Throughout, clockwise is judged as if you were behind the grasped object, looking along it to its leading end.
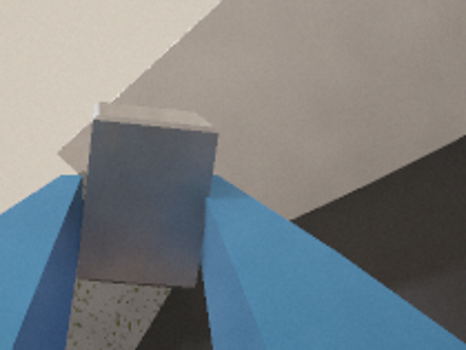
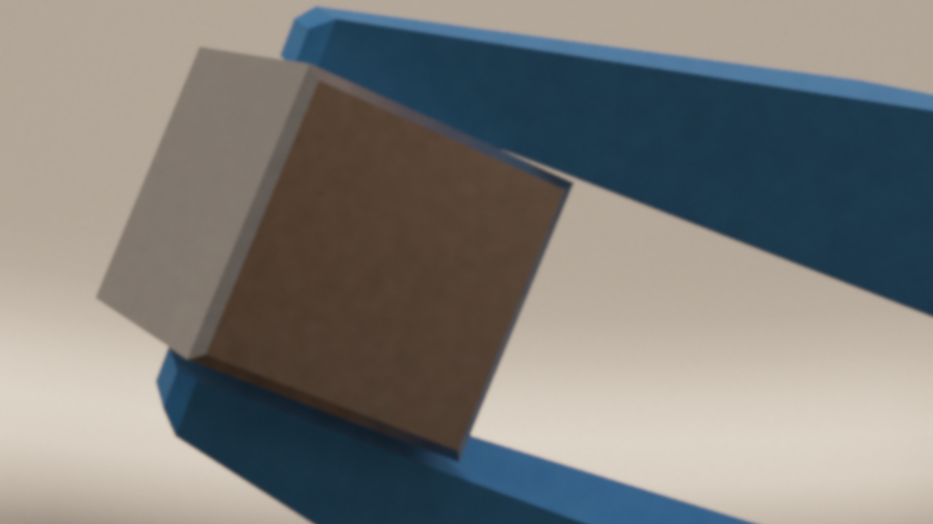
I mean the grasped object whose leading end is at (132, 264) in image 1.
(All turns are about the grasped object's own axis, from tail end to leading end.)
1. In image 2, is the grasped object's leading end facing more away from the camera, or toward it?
toward

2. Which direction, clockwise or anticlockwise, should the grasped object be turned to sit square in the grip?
clockwise
